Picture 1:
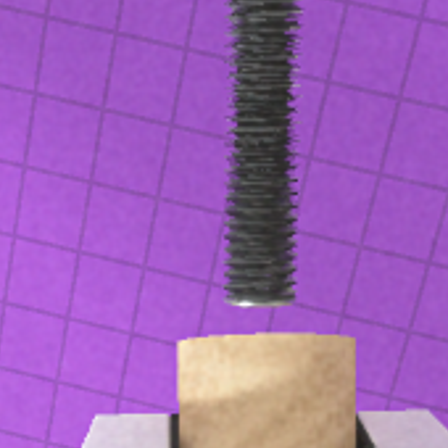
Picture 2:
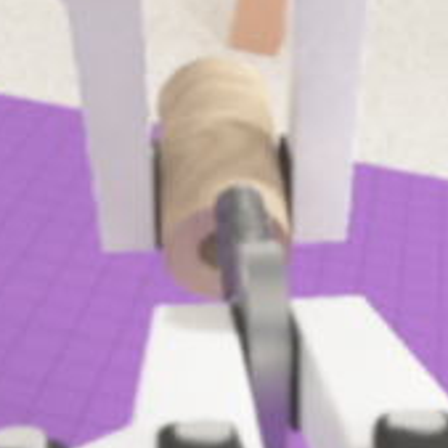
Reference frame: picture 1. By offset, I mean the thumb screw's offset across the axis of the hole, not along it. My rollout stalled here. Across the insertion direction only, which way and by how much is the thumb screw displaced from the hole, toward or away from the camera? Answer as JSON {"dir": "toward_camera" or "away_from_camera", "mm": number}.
{"dir": "toward_camera", "mm": 13}
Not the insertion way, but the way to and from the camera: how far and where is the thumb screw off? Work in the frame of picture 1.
13 mm too close to the camera
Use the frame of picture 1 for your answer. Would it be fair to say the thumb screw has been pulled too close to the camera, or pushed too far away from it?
pulled
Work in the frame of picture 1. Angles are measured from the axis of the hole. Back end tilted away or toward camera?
toward
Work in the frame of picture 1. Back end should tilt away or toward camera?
away
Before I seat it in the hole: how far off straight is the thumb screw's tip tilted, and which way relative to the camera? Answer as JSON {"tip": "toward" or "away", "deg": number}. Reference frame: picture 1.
{"tip": "away", "deg": 16}
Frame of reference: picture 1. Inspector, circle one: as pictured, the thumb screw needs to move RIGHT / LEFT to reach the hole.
Right
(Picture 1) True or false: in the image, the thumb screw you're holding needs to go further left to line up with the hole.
False
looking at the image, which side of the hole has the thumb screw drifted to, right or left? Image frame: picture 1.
left
